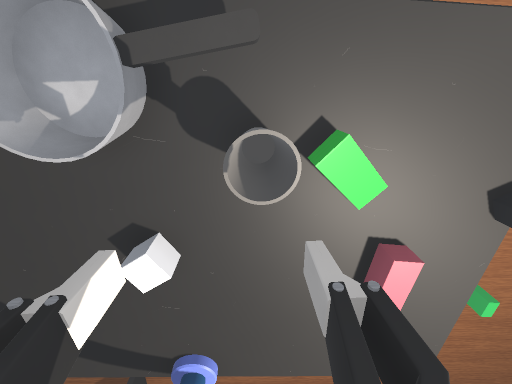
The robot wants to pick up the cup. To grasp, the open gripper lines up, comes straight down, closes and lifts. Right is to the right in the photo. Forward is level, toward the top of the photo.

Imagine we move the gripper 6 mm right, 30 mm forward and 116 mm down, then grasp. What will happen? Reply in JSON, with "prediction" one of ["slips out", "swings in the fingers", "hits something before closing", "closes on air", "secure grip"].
{"prediction": "hits something before closing"}

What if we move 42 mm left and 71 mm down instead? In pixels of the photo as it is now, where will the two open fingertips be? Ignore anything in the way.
(114, 210) and (238, 205)

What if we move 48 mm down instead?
(152, 223) and (290, 217)

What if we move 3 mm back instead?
(122, 270) and (304, 261)

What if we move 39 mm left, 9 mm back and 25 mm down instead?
(85, 252) and (240, 245)
